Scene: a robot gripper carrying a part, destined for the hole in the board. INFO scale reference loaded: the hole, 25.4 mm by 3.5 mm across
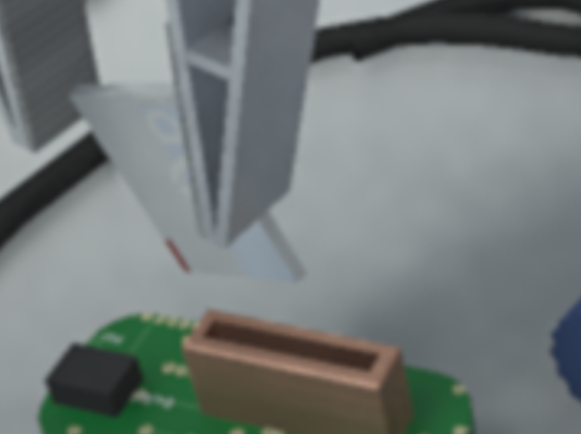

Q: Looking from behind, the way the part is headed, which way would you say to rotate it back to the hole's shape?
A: Counterclockwise.

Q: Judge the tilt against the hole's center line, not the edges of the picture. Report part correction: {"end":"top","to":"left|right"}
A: {"end":"top","to":"right"}

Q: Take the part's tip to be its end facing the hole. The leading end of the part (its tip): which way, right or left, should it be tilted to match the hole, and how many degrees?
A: Left, 16°

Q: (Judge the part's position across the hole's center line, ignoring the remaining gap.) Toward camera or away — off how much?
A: 9.9 mm away from the camera.

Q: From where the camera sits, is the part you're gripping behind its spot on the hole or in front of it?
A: Behind

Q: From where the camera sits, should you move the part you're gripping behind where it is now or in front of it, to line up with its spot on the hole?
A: In front

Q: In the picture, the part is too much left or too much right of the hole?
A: Too much left

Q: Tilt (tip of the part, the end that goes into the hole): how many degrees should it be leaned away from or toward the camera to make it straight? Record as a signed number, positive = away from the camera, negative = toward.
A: 12°

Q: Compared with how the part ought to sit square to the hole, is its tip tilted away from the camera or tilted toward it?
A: Toward it

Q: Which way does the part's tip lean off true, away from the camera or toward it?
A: Toward
